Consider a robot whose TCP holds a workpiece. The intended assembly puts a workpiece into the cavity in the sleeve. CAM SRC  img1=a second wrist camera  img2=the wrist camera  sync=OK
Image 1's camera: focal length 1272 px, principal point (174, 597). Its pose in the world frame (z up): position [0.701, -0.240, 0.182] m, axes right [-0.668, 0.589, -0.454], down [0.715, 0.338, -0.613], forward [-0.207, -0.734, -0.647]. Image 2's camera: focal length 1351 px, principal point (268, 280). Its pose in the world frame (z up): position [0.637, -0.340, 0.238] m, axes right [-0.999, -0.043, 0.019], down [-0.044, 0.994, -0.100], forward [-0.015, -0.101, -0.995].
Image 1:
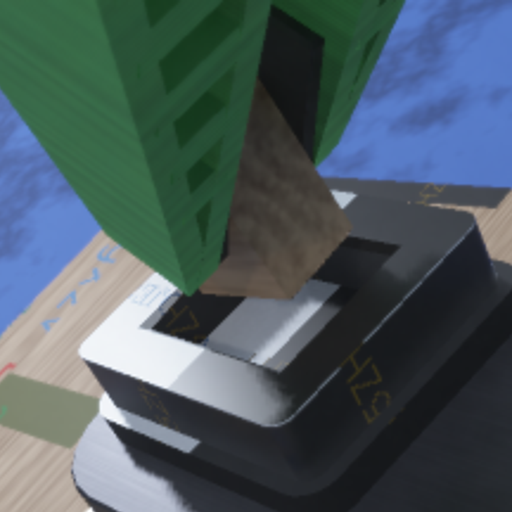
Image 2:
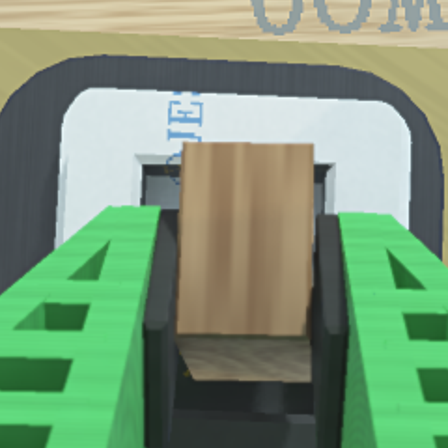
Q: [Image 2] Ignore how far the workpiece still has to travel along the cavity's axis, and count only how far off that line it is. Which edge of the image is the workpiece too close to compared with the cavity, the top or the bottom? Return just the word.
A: bottom
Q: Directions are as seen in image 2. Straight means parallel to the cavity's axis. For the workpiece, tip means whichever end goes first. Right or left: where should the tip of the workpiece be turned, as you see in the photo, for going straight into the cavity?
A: left
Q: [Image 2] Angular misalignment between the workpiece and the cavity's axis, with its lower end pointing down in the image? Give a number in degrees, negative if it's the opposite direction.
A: 8
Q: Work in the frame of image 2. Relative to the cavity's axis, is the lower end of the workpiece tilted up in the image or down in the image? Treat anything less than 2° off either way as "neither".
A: down
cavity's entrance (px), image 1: (262, 288)
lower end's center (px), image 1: (276, 263)
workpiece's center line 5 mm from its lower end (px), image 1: (252, 229)
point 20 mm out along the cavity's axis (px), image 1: (184, 140)
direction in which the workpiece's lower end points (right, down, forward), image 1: [0.57, 0.61, 0.55]
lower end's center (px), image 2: (254, 295)
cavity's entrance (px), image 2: (228, 287)
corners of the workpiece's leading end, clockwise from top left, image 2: (200, 211), (313, 212), (310, 382), (194, 380)
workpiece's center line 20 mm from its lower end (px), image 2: (245, 240)
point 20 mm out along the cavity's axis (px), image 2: (226, 265)
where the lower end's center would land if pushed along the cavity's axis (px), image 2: (254, 296)
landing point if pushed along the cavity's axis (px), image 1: (282, 274)
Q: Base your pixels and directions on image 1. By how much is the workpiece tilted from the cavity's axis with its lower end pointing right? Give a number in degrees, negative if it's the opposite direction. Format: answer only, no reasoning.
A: 7
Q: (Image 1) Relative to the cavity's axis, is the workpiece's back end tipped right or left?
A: left
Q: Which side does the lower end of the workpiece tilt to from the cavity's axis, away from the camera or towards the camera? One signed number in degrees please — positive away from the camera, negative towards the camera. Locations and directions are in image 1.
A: -6
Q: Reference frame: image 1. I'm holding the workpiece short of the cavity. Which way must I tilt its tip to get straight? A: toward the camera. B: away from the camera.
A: B
